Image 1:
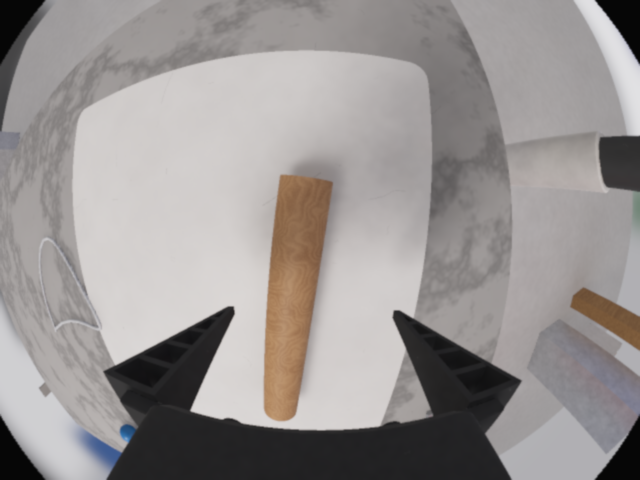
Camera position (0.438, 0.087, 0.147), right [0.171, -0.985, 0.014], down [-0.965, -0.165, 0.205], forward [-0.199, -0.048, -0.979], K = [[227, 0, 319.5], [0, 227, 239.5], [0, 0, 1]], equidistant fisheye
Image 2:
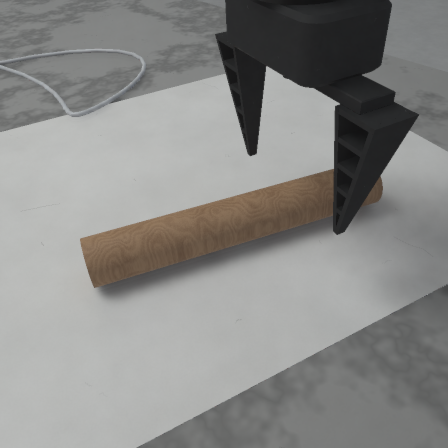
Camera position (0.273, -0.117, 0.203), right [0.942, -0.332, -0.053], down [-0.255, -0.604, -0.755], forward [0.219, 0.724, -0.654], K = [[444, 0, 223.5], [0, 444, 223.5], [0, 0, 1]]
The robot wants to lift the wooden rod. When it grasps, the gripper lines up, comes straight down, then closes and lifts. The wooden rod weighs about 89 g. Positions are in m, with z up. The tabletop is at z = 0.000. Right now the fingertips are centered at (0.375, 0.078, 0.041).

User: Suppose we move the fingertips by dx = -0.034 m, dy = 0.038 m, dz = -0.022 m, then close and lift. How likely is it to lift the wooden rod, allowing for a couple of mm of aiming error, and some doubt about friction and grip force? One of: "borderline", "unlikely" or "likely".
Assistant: borderline
